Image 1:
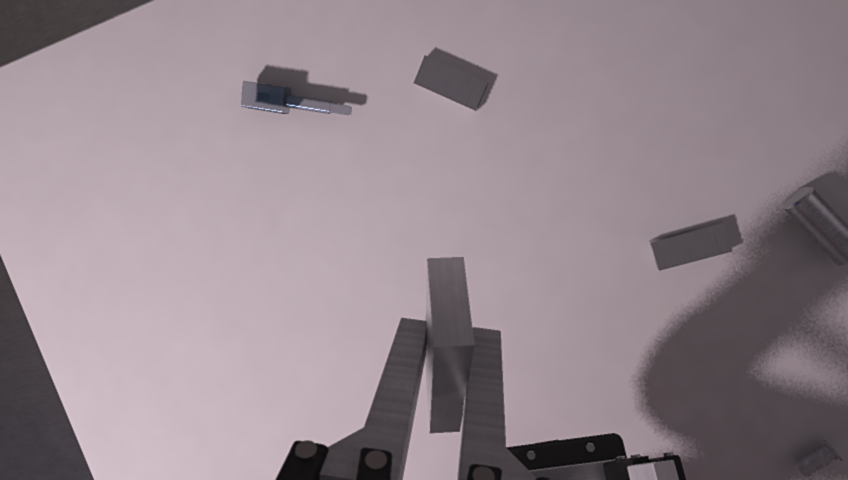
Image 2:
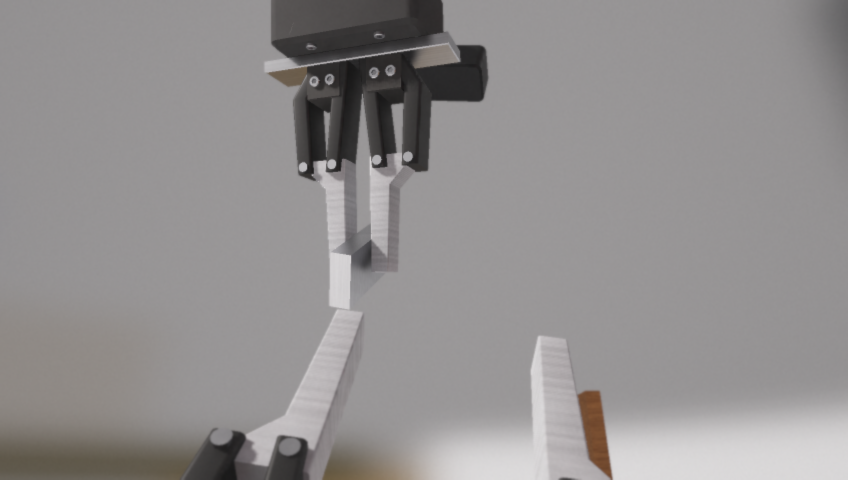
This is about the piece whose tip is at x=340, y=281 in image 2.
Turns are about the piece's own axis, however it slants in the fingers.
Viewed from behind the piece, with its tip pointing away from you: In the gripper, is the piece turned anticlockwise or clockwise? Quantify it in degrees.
Anticlockwise, 12°
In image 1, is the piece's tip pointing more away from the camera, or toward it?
Away
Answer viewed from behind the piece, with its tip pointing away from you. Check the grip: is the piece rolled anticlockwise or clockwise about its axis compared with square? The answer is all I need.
Anticlockwise
